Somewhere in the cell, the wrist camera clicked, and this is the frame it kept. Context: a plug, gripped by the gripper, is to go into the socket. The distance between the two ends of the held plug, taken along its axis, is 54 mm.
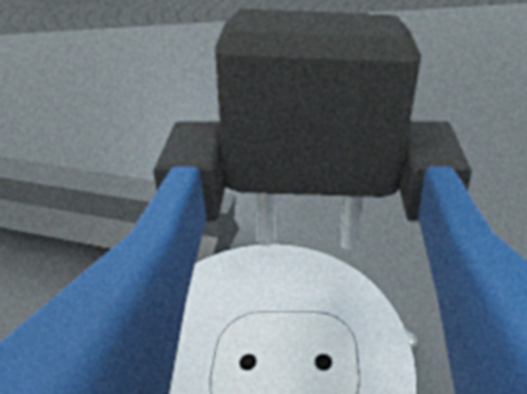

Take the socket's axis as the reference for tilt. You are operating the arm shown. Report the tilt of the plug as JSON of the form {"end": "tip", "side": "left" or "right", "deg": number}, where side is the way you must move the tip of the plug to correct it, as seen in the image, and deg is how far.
{"end": "tip", "side": "right", "deg": 2}
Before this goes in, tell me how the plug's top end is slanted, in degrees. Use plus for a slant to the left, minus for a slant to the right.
-2°
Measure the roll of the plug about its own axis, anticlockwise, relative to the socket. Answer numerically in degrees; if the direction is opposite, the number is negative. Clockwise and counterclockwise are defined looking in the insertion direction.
0
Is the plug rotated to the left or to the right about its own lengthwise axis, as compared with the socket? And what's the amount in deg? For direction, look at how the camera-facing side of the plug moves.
0°
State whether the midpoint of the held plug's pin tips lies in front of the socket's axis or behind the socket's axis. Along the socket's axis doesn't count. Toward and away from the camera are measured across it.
behind
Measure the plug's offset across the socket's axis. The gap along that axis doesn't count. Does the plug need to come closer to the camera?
Yes.
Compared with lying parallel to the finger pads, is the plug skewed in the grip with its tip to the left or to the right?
left
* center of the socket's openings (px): (285, 362)
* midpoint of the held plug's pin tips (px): (307, 242)
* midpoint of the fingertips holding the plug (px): (312, 146)
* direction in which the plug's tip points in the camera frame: [-0.04, 0.86, 0.50]
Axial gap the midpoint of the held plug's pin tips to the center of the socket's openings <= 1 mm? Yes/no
no
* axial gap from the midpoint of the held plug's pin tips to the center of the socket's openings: 34.1 mm
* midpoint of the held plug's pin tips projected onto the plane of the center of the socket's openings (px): (308, 334)
